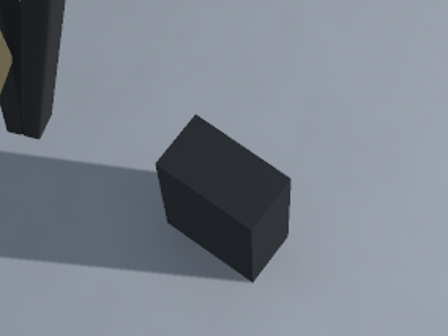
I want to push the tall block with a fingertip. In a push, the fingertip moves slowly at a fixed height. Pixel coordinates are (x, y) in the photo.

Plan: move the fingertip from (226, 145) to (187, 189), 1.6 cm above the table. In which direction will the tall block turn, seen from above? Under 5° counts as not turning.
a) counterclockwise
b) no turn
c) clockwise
a
